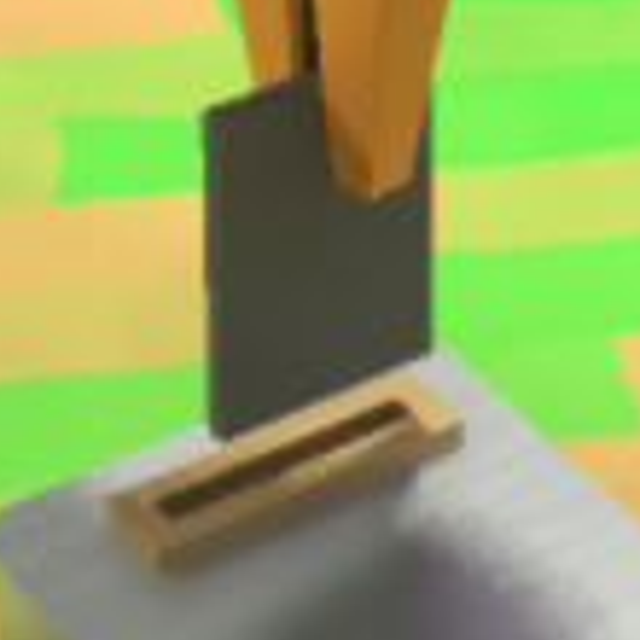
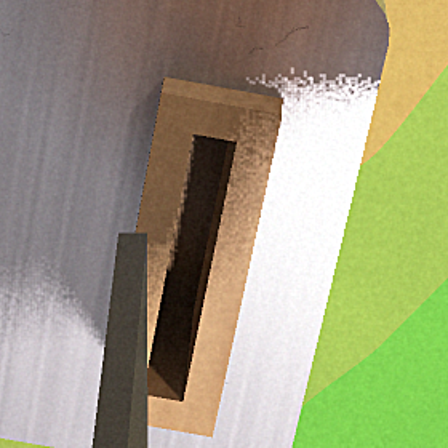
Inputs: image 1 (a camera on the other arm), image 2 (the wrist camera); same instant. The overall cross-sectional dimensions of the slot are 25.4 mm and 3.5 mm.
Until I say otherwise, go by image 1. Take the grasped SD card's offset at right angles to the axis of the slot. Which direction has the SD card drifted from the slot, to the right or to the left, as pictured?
It has drifted to the right.
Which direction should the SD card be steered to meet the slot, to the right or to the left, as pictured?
It should be steered to the left.
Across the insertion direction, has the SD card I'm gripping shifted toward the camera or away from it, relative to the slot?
It has shifted toward the camera.
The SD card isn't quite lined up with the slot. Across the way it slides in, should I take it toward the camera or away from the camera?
away
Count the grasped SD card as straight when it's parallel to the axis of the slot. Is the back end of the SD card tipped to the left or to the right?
right
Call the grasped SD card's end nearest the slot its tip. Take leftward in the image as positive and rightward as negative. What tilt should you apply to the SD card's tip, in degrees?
-4°
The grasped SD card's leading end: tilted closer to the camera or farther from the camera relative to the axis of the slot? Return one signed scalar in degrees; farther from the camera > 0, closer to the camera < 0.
-6
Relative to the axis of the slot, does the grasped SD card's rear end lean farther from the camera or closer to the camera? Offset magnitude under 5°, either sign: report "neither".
farther
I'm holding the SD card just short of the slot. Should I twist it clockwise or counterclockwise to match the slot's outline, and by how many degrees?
Clockwise, 9 degrees.
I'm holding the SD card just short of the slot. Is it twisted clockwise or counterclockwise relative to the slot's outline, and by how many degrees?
Counterclockwise, 9 degrees.
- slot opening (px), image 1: [286, 457]
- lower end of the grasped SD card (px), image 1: [323, 395]
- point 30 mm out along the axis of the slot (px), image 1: [260, 182]
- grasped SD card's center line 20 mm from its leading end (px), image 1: [321, 196]
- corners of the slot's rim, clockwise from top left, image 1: [152, 501], [396, 396], [416, 415], [171, 521]
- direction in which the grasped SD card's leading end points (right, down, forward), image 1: [-0.03, 0.93, 0.38]
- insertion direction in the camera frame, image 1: [0.02, 0.88, 0.48]
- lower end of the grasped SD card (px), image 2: [134, 354]
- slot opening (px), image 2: [188, 272]
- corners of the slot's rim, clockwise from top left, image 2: [193, 133], [236, 141], [183, 401], [142, 394]
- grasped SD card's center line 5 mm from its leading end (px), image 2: [129, 406]
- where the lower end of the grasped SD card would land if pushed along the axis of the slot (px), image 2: [145, 292]
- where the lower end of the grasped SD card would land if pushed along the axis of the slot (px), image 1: [329, 464]
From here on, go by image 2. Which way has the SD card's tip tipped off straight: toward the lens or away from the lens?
Toward the lens, by 6°.
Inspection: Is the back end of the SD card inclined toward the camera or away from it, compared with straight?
The back end is inclined 6° away from the camera.
